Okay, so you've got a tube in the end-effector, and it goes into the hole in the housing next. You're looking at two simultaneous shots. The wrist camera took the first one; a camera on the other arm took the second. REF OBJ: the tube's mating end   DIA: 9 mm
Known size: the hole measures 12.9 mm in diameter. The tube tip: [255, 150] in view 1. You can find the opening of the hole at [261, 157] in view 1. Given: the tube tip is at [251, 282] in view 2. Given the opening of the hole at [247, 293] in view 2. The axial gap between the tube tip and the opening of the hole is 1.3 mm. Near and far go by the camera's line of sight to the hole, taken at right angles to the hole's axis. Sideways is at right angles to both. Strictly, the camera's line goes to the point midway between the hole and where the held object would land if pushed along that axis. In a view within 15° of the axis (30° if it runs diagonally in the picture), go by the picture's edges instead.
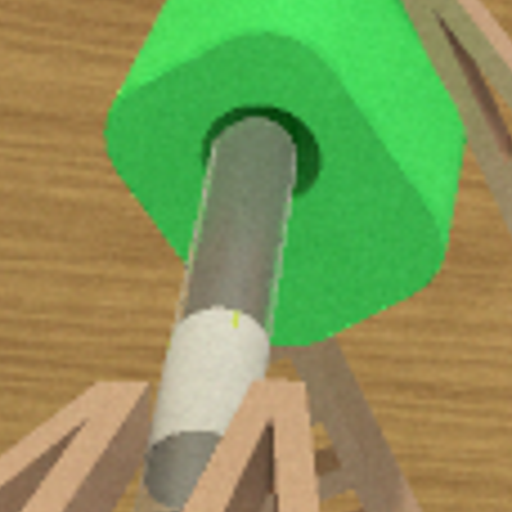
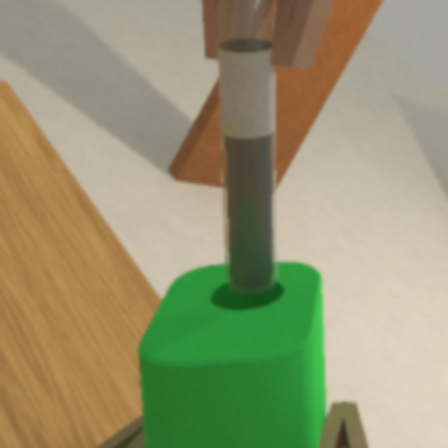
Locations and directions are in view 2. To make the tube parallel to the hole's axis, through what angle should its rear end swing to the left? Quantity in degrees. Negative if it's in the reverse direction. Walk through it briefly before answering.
Leading end at [251, 282]
50 mm back along its center line: [245, 13]
If it were straight, that would be at [238, 7]
The difference has a component of 6.5 px to the right
At about 6.17 px/mm, that's 6.5 / 6.17 = 1.1 mm
Its rear end leans asin(1.1 / 50) = 1° that way, so its leading end points to the left
Final answer: +1
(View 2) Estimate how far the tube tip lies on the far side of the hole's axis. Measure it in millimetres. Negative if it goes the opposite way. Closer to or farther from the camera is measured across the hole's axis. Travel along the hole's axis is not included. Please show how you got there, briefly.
View 2: leading end at [251, 282], hole at [247, 293]
View 1: leading end at [255, 150], hole at [261, 157]
Let g be the gap along the axis, d the offset away from view 2's camera, and s the offset to the right in view 2
s ≈ 0.9 mm
In view 2 it looks 1.8 mm out along the axis: 0.91 g + 0.42 d = 1.8
In view 1 it looks -0.8 mm across the axis (right is positive): -0.86 d + 0.51 s = -0.8
Solving: g = 1.3 mm, d = 1.5 mm
Final answer: +1.5
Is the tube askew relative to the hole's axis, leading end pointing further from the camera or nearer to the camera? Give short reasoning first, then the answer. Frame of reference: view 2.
If it were straight, the tube would be seen about 66° from end-on
It's seen about 59° from end-on
Its rear end leans 66 - 59 = 7° nearer to the camera, so its leading end points further from the camera
Final answer: Further
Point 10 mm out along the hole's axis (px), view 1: [241, 211]
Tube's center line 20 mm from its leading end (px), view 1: [232, 277]
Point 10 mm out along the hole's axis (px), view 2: [244, 240]
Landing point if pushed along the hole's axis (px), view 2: [251, 289]
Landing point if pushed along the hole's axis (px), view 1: [257, 143]
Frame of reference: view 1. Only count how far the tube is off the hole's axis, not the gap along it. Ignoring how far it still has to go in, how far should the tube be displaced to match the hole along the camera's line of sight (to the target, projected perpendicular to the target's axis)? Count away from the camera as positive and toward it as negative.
+1.5 mm
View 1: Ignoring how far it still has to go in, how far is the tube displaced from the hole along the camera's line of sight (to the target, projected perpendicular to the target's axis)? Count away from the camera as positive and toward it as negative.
-1.5 mm
